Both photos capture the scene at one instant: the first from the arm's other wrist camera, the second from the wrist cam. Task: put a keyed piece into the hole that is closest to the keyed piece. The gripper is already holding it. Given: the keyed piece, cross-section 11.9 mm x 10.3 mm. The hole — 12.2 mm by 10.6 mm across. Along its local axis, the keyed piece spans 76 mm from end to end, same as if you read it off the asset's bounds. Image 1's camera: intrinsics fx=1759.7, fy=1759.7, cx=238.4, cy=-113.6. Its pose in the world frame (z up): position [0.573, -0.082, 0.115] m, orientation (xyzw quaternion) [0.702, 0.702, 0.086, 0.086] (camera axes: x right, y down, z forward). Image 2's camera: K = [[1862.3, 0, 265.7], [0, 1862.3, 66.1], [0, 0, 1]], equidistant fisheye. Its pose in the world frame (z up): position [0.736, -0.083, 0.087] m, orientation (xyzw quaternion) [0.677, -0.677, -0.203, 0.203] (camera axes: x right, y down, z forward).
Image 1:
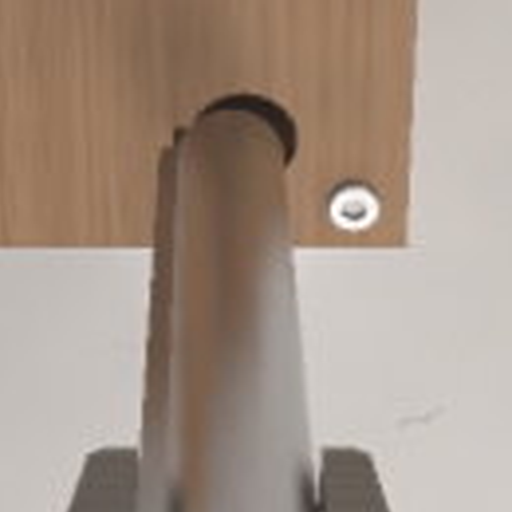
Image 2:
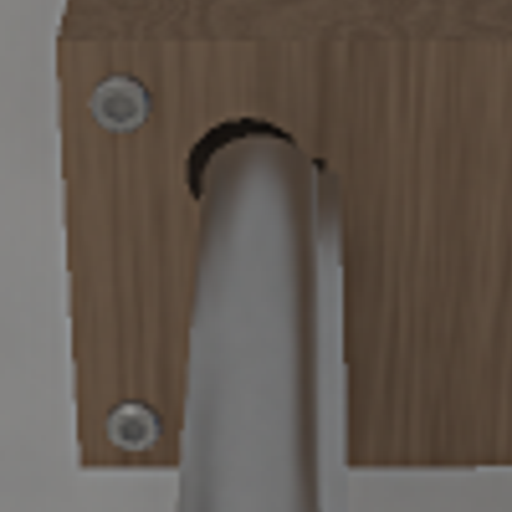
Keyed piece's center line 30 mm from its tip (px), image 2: (253, 412)
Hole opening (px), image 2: (246, 172)
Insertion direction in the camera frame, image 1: [0.00, -0.40, 0.91]
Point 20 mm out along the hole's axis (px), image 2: (243, 286)

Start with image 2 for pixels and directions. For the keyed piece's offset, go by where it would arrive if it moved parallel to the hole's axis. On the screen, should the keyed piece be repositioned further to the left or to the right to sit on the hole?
It should be repositioned further to the left.
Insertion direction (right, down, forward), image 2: [0.00, -0.40, 0.92]

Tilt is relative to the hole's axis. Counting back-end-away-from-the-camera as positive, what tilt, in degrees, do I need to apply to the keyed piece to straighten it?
-8 degrees

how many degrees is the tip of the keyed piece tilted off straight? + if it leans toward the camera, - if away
+8°
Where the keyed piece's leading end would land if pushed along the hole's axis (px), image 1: (230, 143)
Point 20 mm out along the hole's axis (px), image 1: (244, 263)

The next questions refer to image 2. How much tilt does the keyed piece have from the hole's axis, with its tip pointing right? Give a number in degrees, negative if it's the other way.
1
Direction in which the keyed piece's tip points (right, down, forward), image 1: [-0.02, -0.27, 0.96]
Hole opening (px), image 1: (243, 140)
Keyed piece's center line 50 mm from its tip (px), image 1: (238, 458)
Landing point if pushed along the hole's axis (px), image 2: (261, 168)
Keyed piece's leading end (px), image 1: (230, 156)
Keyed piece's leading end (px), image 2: (260, 180)
